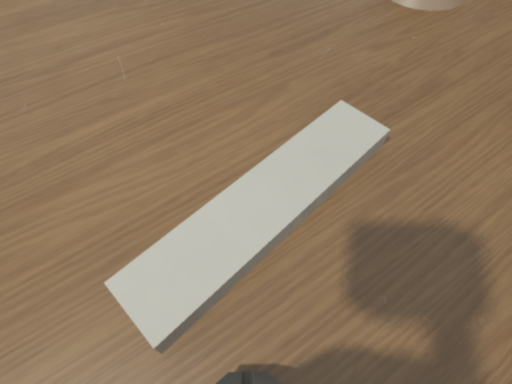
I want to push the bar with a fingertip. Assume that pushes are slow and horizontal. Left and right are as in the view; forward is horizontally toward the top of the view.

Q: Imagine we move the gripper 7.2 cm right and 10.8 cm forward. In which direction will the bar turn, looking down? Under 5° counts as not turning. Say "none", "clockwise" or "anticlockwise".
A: none
